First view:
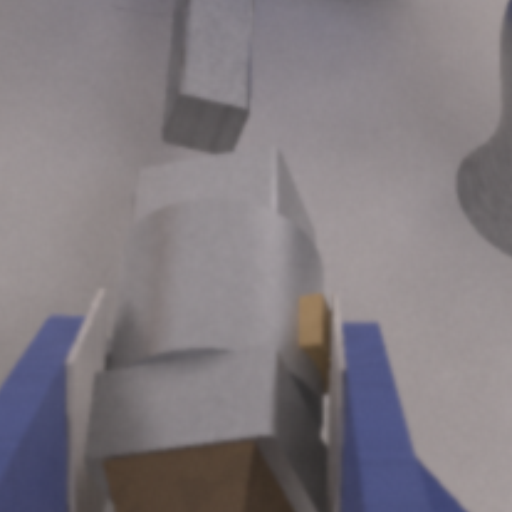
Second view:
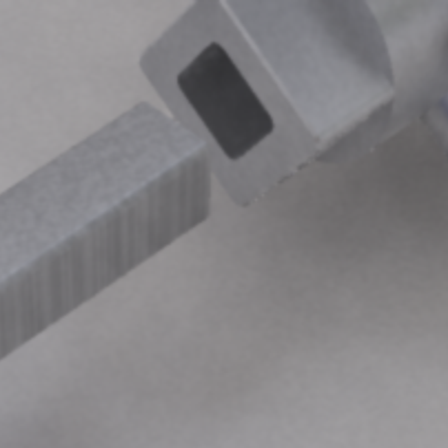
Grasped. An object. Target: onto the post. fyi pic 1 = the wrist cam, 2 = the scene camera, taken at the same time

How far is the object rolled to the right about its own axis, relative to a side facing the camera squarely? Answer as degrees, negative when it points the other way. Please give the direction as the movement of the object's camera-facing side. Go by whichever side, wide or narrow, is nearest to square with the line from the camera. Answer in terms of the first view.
-19.9

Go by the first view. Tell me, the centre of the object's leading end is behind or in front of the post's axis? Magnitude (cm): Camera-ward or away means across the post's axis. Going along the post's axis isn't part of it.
Behind, 0.2 cm

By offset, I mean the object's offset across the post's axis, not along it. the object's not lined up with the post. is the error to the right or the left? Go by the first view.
to the right

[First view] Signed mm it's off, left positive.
-3 mm

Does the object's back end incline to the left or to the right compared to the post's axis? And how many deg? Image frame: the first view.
0.0°

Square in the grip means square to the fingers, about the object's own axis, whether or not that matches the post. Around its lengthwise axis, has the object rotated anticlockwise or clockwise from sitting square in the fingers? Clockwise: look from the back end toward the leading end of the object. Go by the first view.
Anticlockwise

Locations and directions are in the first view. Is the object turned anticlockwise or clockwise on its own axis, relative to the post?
Anticlockwise

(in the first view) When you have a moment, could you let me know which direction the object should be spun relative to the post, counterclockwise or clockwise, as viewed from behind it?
Clockwise
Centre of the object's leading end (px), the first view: [226, 204]
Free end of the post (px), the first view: [205, 126]
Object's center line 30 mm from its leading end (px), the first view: [214, 433]
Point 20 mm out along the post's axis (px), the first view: [195, 262]
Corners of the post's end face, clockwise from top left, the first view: [178, 92], [251, 109], [230, 158], [159, 142]
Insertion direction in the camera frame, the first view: [0.02, -0.77, 0.64]
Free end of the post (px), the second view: [174, 160]
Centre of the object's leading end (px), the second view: [224, 102]
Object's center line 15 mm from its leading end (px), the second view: [342, 24]
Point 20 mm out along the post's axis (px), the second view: [336, 51]
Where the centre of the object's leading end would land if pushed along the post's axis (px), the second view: [146, 154]
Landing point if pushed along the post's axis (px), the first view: [230, 141]
